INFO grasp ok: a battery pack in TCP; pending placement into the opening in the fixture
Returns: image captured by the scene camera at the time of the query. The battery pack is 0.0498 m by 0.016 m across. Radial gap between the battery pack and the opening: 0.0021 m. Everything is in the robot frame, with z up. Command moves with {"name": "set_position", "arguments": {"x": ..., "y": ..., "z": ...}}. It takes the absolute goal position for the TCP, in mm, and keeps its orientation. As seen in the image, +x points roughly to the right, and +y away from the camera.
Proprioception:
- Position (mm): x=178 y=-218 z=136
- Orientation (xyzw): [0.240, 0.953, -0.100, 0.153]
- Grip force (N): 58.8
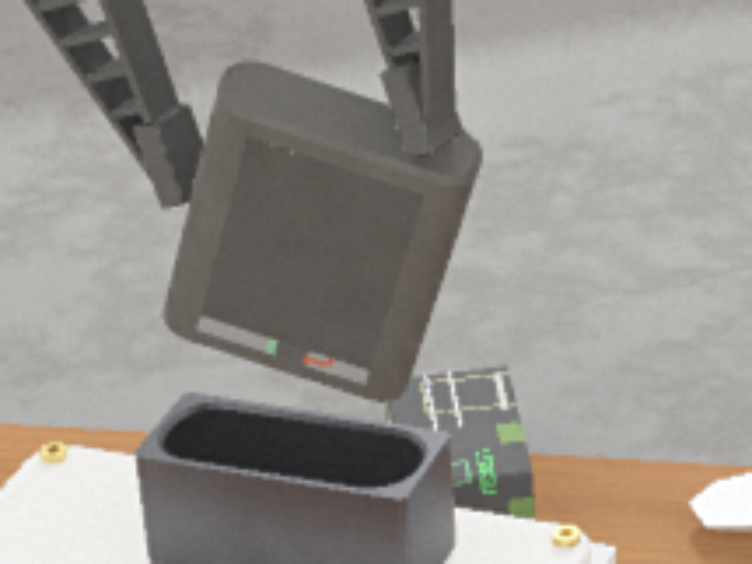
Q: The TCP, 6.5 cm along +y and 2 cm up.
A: {"name": "set_position", "arguments": {"x": 178, "y": -153, "z": 156}}
